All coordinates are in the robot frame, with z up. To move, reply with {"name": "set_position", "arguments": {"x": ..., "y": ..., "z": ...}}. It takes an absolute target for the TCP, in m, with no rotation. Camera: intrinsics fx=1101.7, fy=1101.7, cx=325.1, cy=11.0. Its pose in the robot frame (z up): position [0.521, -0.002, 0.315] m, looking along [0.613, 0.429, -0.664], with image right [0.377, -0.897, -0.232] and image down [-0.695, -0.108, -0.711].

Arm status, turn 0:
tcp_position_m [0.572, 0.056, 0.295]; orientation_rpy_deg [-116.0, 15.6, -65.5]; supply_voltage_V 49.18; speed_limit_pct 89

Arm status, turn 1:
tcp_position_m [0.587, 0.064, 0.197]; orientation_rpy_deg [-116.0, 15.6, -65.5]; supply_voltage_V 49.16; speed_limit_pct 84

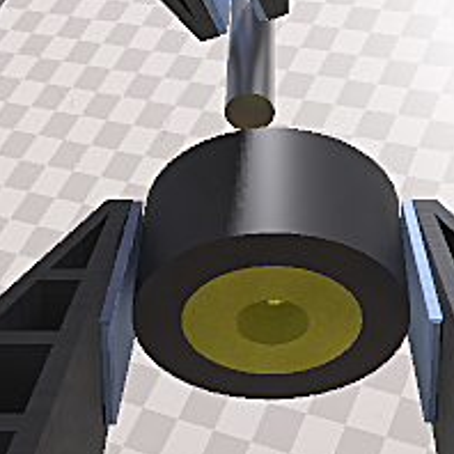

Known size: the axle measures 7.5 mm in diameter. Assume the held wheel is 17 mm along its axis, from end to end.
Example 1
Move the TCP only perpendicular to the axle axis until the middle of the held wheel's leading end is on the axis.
{"name": "set_position", "arguments": {"x": 0.586, "y": 0.067, "z": 0.199}}
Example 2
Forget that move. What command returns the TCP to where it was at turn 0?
{"name": "set_position", "arguments": {"x": 0.572, "y": 0.056, "z": 0.295}}
